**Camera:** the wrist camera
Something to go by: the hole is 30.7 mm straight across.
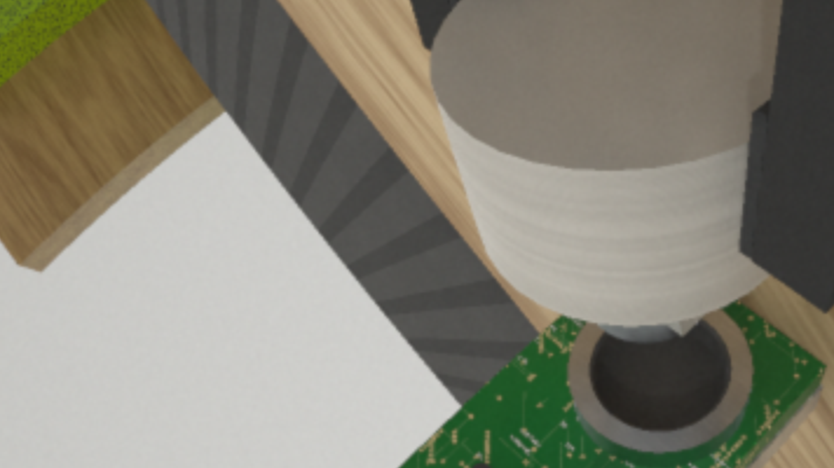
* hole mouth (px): [660, 366]
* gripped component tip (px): [648, 290]
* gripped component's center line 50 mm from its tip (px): [634, 111]
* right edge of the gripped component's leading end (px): [709, 288]
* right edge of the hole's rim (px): [726, 364]
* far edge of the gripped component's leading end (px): [646, 243]
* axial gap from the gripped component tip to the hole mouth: 23.4 mm
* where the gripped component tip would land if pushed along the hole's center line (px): [650, 347]
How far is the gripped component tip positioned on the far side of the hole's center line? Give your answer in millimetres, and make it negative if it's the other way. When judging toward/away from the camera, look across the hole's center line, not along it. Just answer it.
5.2
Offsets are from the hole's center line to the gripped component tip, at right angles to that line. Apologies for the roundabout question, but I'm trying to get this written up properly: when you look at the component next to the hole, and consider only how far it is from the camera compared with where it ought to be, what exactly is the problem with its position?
It's too far from the camera
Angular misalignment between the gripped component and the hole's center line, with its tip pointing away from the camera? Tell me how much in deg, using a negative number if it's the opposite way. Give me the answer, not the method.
-1
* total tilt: 2°
